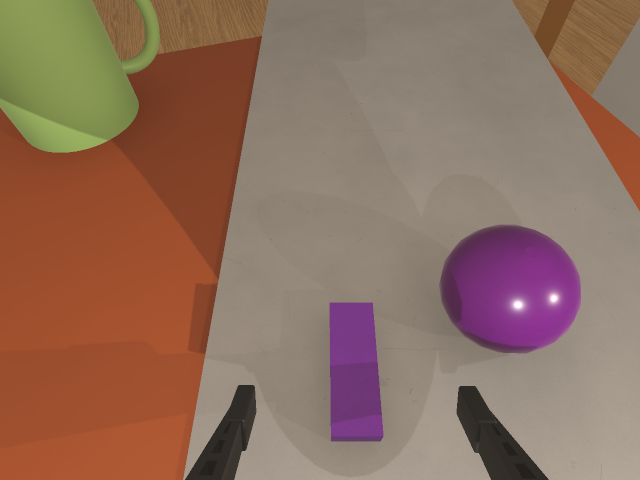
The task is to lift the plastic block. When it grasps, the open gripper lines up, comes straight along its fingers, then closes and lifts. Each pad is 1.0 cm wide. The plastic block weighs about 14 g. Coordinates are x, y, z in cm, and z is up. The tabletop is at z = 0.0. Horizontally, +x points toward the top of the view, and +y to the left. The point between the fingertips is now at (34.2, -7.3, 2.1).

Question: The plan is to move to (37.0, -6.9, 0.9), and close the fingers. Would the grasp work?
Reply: Yes

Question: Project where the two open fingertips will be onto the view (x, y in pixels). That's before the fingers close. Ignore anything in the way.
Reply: (258, 344) and (430, 344)

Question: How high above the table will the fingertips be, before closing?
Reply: 0.9 cm

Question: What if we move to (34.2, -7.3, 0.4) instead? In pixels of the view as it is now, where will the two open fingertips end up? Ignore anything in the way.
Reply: (261, 408) and (446, 409)

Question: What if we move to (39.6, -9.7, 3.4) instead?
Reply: (315, 267) and (495, 266)

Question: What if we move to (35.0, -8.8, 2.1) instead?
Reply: (294, 378) and (491, 379)
